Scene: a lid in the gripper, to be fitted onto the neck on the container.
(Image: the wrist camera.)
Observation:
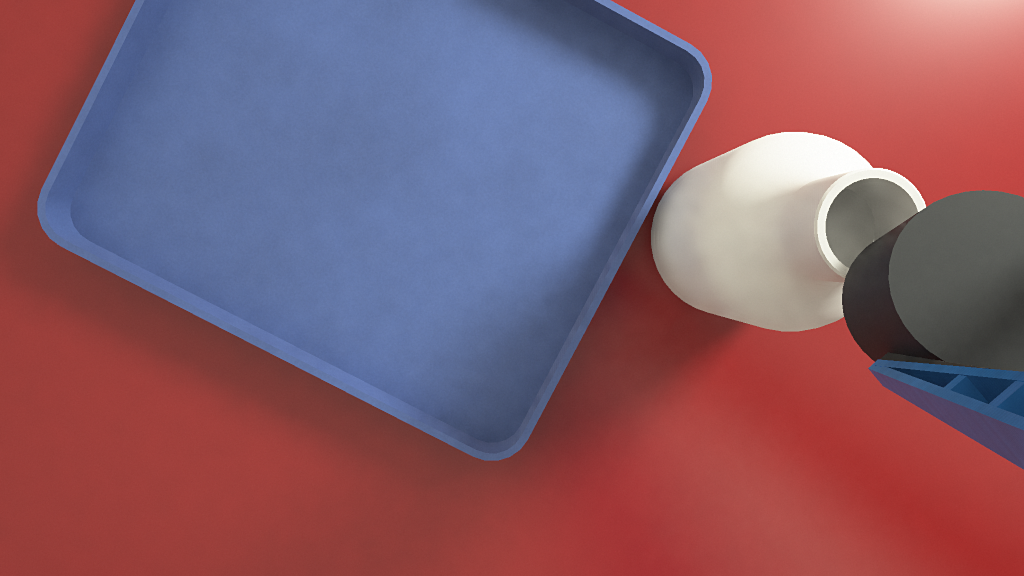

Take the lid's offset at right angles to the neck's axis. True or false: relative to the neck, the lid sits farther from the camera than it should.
True
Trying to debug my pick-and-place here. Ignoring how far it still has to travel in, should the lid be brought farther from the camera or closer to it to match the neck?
Closer
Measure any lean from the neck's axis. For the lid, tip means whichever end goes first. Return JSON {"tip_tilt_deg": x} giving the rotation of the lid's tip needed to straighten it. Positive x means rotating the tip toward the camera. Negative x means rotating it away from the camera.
{"tip_tilt_deg": 11}
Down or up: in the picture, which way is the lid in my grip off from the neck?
down
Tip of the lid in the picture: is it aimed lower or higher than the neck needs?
lower
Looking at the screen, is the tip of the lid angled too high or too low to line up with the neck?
Too low
